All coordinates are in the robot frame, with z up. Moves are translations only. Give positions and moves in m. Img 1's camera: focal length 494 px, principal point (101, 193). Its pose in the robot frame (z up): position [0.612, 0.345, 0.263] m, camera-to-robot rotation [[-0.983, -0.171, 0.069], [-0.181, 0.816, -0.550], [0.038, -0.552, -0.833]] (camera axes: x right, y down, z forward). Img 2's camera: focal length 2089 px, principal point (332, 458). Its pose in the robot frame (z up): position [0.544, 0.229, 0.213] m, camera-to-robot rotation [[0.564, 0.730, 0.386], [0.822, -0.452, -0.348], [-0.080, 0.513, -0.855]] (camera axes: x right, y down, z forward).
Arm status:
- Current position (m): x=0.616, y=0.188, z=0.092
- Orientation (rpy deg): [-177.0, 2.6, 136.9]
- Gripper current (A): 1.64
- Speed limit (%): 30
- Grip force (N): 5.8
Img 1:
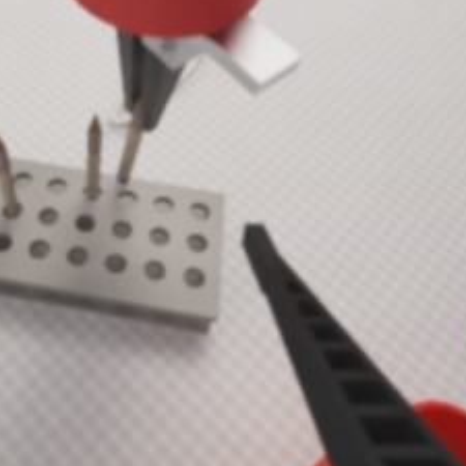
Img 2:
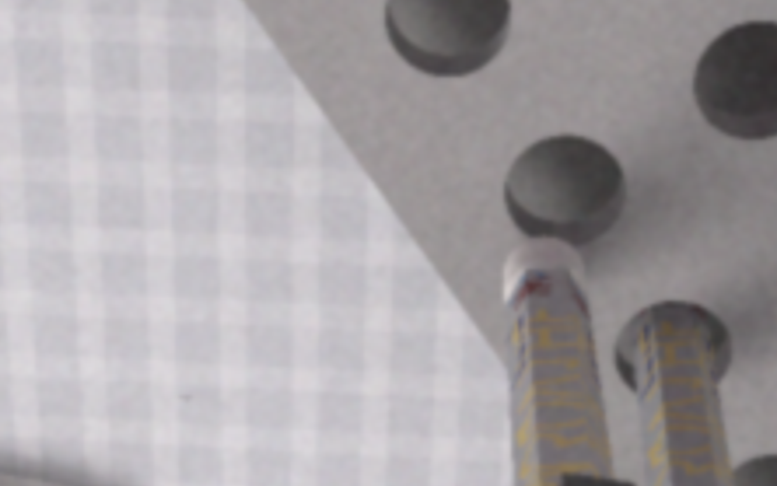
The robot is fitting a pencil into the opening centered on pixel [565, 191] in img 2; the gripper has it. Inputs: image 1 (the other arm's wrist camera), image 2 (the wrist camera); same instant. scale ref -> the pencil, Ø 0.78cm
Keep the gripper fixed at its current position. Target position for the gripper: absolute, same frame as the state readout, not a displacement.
x=0.616, y=0.188, z=0.092
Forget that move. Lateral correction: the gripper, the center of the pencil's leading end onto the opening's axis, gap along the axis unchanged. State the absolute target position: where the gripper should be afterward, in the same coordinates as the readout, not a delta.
x=0.611, y=0.194, z=0.092
